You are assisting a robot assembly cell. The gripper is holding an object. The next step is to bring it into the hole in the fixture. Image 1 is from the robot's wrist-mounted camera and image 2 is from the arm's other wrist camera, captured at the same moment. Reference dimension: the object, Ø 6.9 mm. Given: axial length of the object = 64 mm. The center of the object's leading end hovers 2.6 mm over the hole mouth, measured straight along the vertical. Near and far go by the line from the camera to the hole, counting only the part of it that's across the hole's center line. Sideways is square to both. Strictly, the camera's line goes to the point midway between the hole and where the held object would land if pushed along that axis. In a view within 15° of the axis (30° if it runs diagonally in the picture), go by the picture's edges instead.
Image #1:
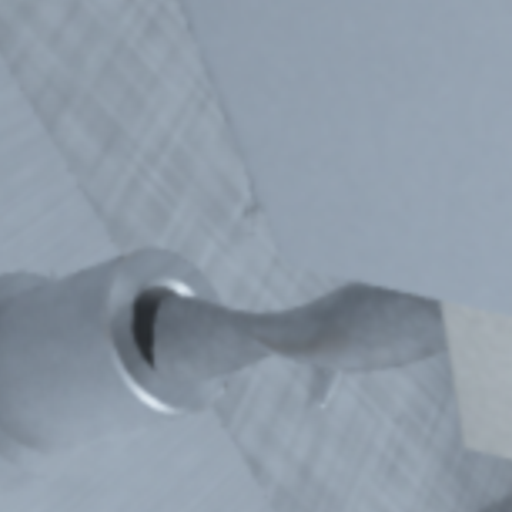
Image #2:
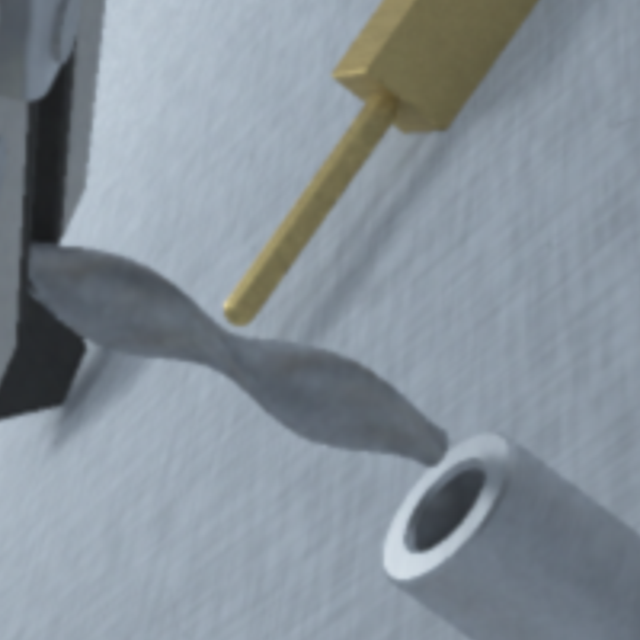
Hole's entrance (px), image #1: x=172, y=330
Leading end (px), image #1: x=165, y=339
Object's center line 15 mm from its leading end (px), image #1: x=324, y=328
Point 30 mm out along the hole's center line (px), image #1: x=447, y=239
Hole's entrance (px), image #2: x=444, y=505
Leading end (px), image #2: x=435, y=447
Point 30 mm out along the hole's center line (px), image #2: x=129, y=274
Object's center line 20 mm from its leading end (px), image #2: x=194, y=338
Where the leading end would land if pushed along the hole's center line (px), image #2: x=461, y=467
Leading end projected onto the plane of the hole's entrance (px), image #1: x=143, y=346

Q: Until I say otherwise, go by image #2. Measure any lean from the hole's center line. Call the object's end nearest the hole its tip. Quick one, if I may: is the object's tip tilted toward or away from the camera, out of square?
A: Toward

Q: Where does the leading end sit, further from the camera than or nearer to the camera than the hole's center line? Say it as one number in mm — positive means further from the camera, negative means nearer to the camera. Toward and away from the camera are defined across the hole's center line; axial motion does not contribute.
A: 2.0

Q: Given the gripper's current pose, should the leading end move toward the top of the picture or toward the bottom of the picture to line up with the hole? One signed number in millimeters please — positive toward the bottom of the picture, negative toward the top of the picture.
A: 3.1

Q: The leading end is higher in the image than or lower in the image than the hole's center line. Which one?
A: Higher

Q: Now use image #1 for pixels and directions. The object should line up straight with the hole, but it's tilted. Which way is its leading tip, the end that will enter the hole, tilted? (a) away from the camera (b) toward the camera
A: b

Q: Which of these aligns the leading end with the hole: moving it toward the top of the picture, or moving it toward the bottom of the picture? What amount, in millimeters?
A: 0.5 mm up

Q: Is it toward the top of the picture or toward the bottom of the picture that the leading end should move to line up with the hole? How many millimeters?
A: 0.5 mm up
